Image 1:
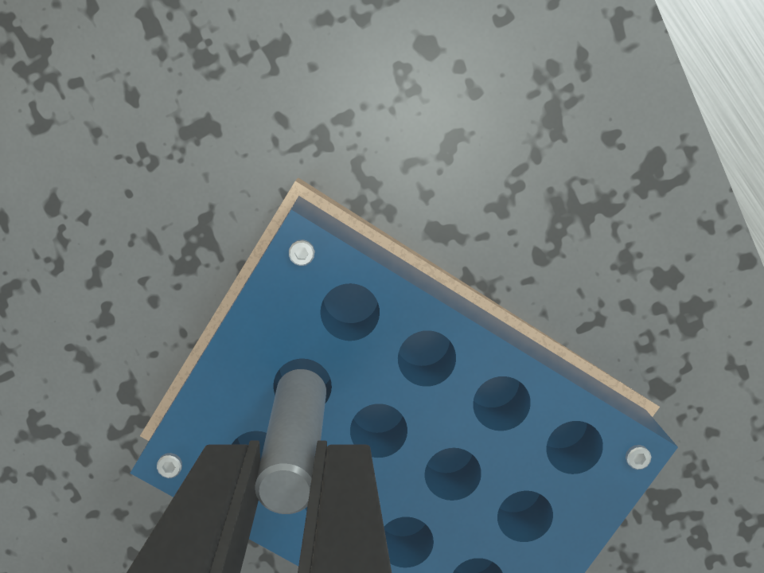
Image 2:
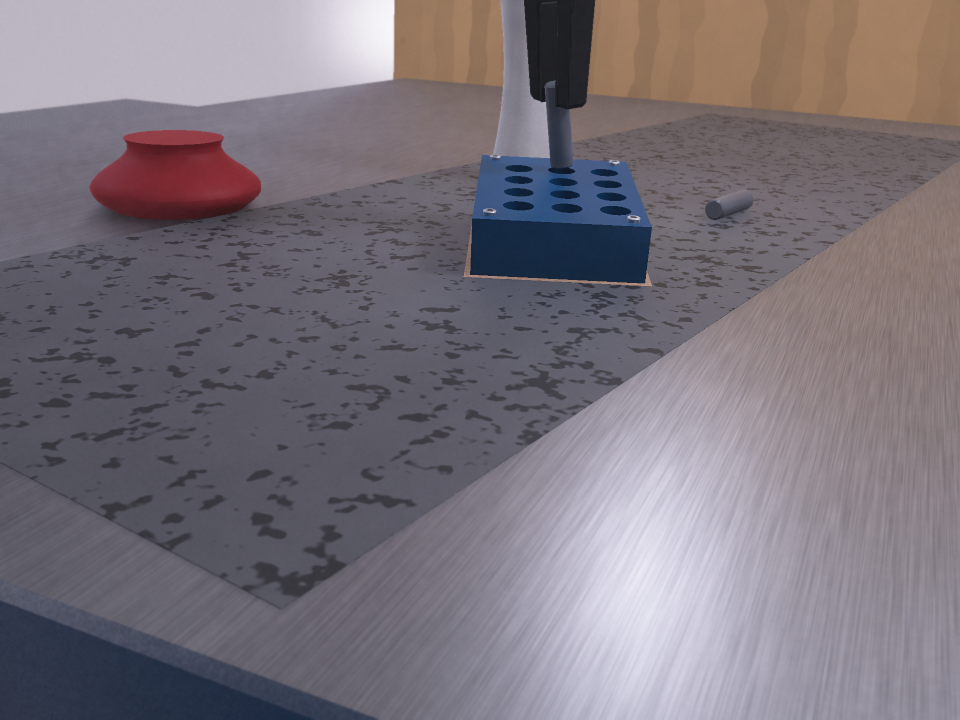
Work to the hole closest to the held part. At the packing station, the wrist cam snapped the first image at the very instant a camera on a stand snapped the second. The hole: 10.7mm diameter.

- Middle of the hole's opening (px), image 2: x=561, y=170
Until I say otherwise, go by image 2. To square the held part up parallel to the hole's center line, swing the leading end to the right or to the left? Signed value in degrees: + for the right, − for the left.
-8
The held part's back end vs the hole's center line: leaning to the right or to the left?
Left
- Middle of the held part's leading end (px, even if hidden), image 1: x=301, y=389
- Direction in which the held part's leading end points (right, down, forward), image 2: [0.11, 0.87, 0.48]
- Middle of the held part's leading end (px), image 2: x=562, y=165
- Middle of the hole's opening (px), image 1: x=302, y=386
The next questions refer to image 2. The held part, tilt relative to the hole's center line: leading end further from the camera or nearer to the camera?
Further
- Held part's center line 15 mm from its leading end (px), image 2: x=559, y=127
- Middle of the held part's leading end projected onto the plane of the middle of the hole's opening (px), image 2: x=561, y=170
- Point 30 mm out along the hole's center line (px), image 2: x=567, y=91
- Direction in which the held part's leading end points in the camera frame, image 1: [0.00, -0.37, 0.93]
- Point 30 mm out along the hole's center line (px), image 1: x=289, y=452
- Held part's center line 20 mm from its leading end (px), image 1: x=291, y=448
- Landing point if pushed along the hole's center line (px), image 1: x=302, y=386
